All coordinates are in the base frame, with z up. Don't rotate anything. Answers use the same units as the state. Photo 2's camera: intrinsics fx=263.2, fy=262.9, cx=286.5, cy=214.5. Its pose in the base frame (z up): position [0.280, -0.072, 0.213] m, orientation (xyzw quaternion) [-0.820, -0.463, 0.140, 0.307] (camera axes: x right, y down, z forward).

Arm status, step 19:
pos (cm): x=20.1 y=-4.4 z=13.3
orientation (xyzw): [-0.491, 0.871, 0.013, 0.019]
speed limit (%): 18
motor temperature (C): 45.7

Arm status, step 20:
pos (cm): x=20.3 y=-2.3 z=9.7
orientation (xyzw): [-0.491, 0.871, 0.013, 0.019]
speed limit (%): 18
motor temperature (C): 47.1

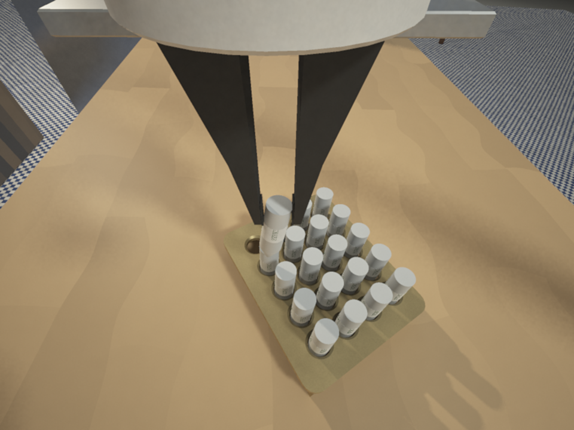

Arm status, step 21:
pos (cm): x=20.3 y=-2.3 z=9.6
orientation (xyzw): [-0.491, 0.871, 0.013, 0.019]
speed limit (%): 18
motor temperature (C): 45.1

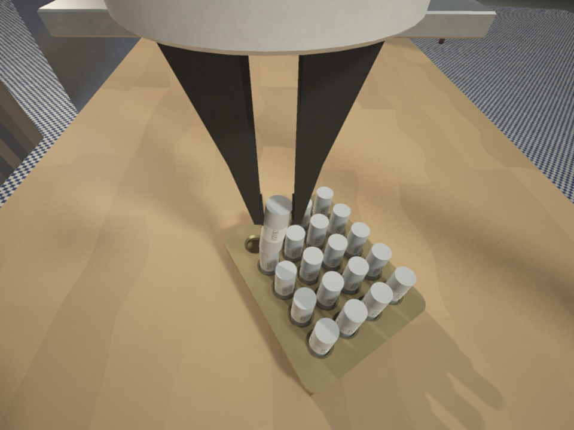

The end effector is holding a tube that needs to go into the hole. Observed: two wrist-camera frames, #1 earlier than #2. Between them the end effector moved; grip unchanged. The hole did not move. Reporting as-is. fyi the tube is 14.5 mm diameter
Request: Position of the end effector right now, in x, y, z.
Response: x=20.3 y=-2.3 z=9.6
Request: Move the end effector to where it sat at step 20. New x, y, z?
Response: x=20.3 y=-2.3 z=9.7
